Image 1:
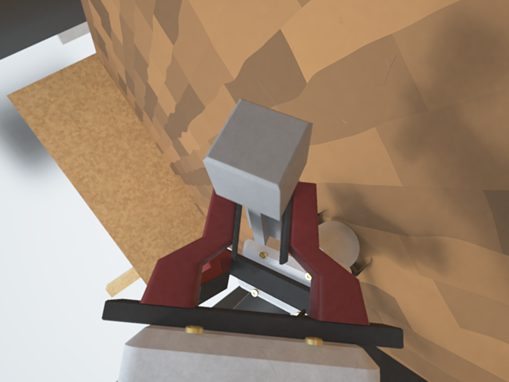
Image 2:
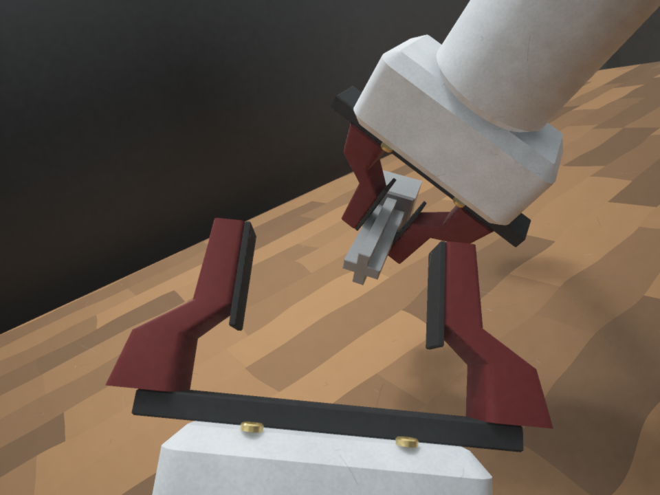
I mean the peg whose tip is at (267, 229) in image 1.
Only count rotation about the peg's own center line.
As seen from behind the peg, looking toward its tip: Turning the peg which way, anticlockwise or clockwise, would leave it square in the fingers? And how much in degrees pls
21° anticlockwise
